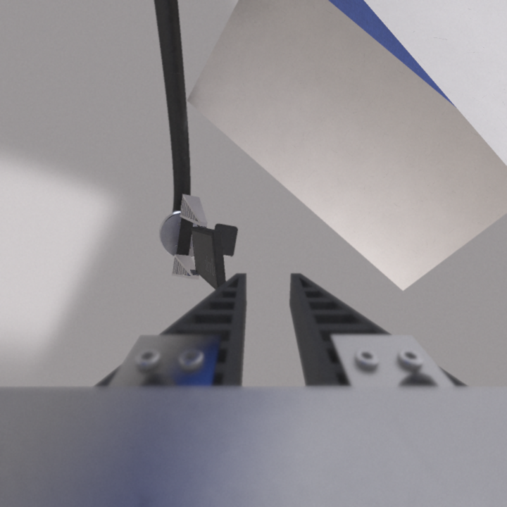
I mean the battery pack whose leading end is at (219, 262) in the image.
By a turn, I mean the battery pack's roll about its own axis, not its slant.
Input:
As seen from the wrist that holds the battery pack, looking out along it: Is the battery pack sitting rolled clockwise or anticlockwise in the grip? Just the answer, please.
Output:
Clockwise

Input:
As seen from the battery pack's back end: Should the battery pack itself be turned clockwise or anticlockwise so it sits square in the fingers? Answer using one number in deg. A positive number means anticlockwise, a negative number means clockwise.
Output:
13.5

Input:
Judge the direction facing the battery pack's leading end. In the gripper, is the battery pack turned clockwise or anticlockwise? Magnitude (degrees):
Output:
13.5° anticlockwise
